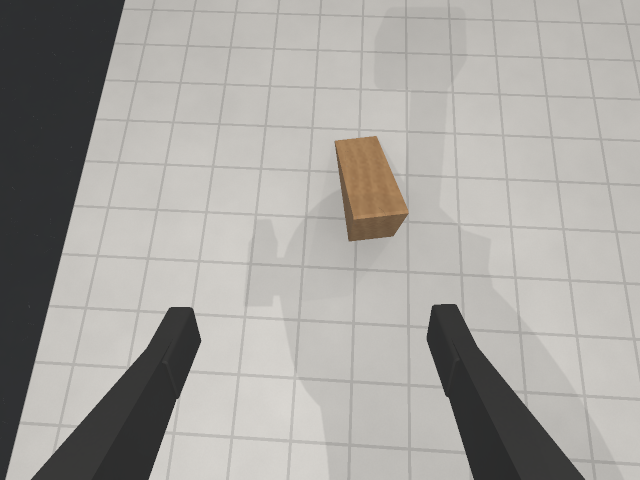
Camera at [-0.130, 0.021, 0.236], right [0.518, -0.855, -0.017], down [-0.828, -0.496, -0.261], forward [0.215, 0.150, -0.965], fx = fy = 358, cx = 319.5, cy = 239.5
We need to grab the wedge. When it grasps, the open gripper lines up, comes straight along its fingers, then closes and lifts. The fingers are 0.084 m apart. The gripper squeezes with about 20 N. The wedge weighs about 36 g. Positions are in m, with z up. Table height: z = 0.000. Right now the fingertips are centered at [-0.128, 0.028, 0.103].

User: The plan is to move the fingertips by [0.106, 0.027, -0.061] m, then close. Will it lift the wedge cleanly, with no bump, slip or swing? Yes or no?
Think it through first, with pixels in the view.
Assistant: Open fingertips: [300, 150] and [440, 147]
Their height above the table: 0.041 m
Way in: clear.
Between the pads: nothing. They close 0.010 m to the side of it.
Answer: No

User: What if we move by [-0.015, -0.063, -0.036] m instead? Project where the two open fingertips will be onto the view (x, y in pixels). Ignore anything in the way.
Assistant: [325, 438] and [524, 437]

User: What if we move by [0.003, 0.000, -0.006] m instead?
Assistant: [207, 319] and [427, 317]
